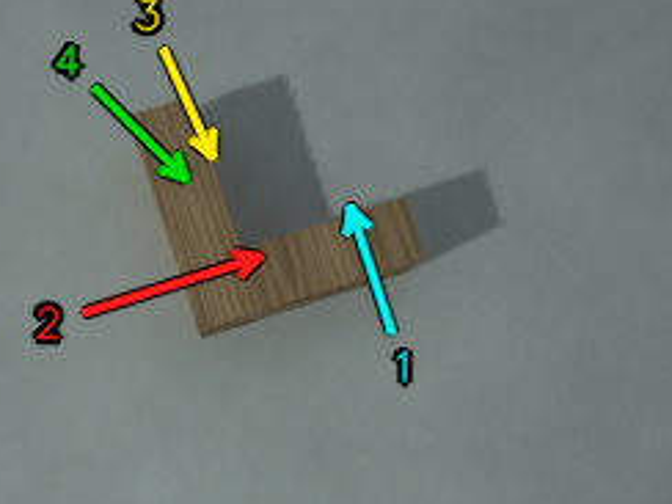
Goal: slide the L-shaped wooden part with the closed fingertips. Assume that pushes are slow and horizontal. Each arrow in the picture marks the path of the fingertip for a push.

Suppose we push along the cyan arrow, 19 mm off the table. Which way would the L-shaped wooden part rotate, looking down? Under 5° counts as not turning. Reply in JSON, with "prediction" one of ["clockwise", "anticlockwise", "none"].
{"prediction": "anticlockwise"}
